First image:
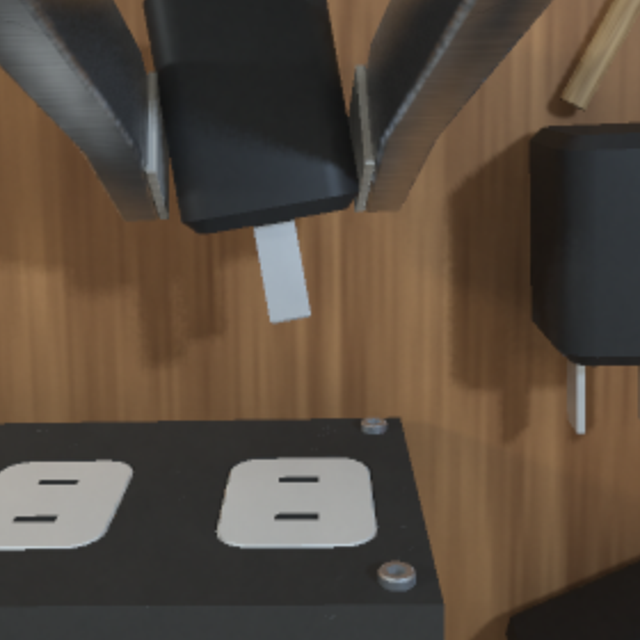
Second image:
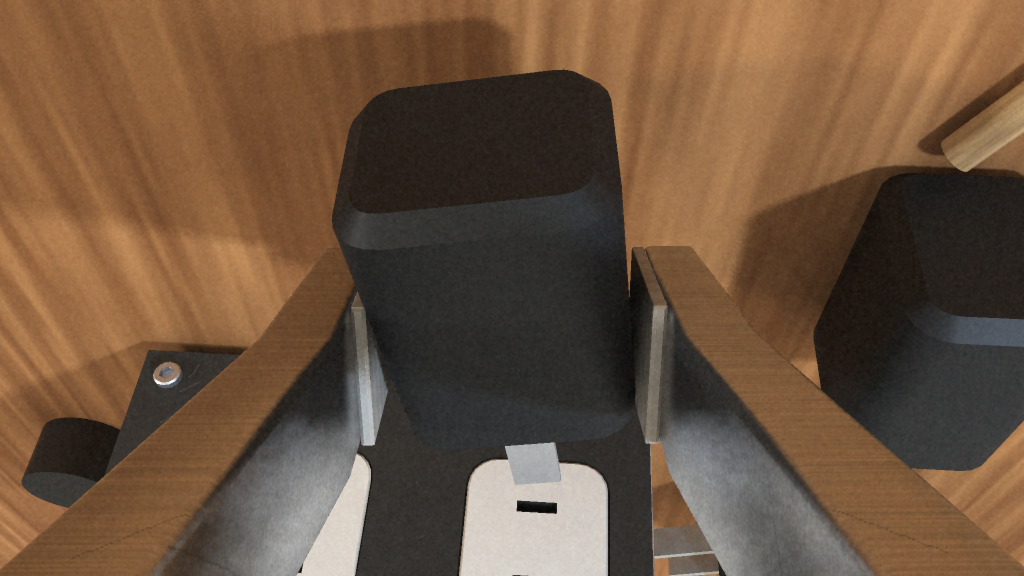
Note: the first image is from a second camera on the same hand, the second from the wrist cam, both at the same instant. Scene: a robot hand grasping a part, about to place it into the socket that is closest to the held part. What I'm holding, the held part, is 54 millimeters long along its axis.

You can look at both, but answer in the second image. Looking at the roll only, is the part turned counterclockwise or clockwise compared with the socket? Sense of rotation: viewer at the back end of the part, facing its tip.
Counterclockwise
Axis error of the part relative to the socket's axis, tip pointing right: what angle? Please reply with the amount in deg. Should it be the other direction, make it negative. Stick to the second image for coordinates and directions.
8
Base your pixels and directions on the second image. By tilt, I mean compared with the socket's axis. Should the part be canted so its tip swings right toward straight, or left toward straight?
Left
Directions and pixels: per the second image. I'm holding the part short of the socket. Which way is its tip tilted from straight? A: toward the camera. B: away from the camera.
A
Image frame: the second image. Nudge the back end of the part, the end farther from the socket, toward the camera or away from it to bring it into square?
Toward the camera
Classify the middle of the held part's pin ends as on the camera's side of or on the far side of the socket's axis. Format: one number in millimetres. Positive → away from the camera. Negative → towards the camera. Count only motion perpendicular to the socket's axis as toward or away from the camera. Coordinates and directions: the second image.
4
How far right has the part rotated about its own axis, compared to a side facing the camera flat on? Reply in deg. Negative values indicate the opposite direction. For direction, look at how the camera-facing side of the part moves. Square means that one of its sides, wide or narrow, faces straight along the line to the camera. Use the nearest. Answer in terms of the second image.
-9
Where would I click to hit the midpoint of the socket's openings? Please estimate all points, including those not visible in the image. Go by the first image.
[297, 497]
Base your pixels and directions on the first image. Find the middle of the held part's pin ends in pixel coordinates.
[289, 313]
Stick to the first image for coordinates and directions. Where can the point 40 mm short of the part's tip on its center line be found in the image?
[246, 68]
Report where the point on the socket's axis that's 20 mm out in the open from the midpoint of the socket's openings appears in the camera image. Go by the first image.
[293, 376]
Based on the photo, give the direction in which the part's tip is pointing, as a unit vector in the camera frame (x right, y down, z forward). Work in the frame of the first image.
[0.17, 0.98, 0.01]
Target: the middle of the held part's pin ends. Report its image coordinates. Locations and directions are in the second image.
[537, 440]
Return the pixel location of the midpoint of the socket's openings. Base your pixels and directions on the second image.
[535, 543]
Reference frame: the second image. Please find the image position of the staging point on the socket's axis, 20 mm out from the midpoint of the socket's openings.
[537, 494]
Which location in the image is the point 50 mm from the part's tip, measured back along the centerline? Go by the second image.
[479, 168]
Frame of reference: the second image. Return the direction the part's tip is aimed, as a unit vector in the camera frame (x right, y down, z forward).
[0.14, 0.67, 0.73]
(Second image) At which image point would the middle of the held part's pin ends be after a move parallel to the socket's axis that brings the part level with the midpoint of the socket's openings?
[533, 519]
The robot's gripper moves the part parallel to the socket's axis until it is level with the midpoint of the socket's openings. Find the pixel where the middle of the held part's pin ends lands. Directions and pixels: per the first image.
[295, 485]
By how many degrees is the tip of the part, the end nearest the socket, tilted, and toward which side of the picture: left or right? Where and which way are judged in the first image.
8° to the right
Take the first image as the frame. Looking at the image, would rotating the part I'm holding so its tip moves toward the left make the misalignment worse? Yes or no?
No
